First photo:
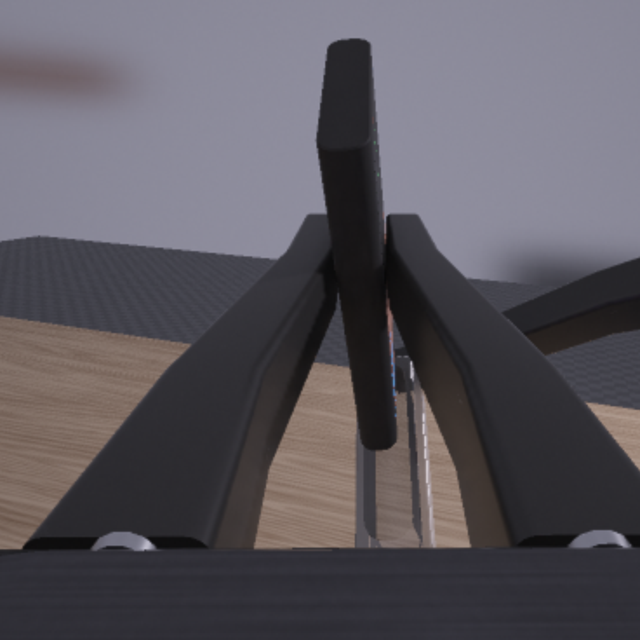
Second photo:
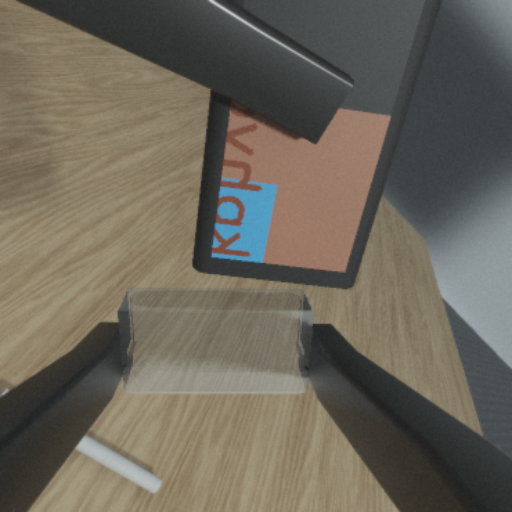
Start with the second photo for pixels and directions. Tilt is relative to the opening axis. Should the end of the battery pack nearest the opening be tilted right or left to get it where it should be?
right

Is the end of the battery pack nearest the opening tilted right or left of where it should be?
left

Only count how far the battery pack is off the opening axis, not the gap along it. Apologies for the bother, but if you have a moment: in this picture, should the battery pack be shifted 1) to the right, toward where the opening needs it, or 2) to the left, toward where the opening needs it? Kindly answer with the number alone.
2

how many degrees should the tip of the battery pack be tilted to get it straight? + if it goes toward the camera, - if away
+7°

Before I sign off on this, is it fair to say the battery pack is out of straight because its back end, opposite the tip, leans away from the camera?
No

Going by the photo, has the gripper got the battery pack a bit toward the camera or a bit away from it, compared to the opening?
A bit away from the camera, 1.4 mm.
